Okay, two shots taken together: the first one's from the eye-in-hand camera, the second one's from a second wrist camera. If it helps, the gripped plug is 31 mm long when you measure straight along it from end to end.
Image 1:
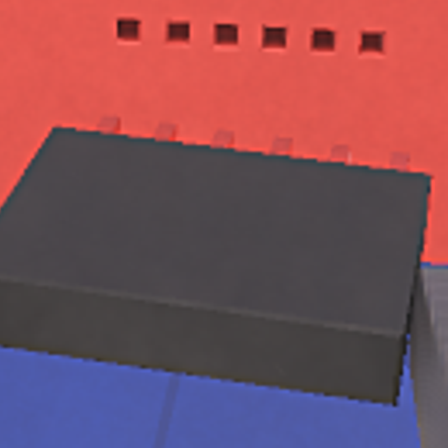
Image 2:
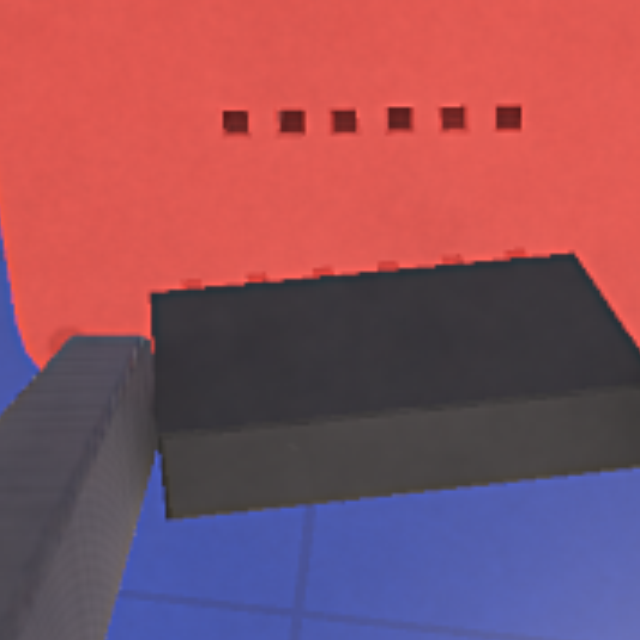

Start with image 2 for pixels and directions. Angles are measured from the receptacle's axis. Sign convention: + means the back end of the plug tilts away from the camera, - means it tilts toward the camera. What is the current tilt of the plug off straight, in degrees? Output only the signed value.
-8
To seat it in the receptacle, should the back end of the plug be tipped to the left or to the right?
left
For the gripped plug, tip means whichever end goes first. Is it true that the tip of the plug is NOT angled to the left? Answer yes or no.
no
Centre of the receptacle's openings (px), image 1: (251, 37)
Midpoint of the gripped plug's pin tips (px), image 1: (254, 141)
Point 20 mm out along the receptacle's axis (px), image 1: (253, 102)
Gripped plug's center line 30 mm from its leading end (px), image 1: (178, 330)
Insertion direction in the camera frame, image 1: [0.00, -0.28, 0.96]
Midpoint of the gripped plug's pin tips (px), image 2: (354, 273)
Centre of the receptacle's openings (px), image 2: (371, 120)
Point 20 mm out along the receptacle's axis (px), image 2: (361, 215)
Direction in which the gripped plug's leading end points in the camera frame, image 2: [-0.17, -0.39, 0.91]
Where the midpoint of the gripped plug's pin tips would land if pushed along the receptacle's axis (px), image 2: (371, 121)
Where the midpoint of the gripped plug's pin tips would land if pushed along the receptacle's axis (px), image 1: (251, 37)
